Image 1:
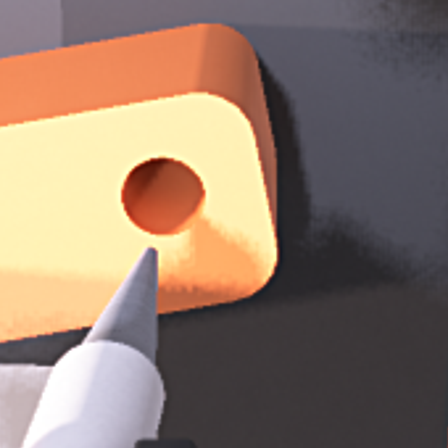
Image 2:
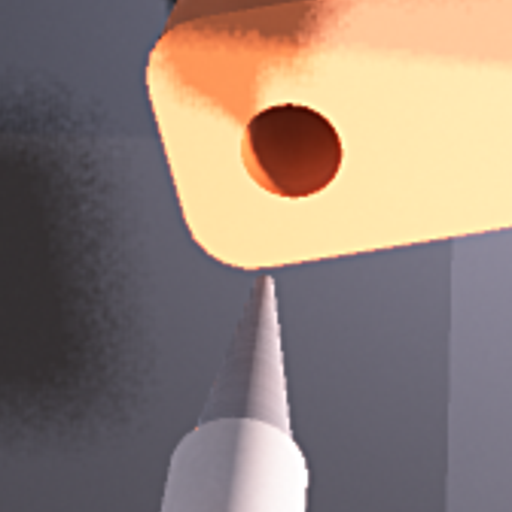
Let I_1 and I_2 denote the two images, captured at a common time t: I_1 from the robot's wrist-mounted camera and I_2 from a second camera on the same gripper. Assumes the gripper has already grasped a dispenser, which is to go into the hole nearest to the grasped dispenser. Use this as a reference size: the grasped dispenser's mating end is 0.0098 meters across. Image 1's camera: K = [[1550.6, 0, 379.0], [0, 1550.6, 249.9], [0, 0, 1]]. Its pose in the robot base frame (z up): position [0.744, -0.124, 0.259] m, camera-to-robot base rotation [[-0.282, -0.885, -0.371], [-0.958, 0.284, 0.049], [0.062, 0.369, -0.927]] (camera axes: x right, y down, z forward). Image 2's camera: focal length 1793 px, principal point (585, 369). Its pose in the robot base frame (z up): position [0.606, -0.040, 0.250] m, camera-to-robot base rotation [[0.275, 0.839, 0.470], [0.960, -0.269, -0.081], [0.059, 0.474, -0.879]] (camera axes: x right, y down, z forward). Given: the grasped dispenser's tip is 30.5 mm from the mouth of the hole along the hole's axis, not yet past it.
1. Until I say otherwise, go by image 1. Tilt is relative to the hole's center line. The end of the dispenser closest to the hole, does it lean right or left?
It leans right.

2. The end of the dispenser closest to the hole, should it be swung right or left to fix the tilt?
It should be swung left.

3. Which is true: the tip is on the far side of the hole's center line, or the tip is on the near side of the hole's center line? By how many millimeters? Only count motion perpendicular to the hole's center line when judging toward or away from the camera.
Near side, 3.3 mm
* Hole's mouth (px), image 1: (163, 197)
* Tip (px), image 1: (150, 253)
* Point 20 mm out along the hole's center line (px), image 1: (153, 247)
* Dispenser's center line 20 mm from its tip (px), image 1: (130, 317)
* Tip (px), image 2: (264, 282)
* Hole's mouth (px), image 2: (291, 151)
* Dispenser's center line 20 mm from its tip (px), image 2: (252, 371)
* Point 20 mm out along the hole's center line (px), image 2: (276, 216)
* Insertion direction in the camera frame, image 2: [-0.06, -0.47, 0.88]
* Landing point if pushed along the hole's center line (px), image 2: (288, 176)
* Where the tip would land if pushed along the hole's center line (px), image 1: (166, 175)

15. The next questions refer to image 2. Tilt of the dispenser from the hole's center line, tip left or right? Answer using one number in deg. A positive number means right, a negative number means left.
-2

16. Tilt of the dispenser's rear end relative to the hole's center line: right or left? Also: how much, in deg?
Right, 2°
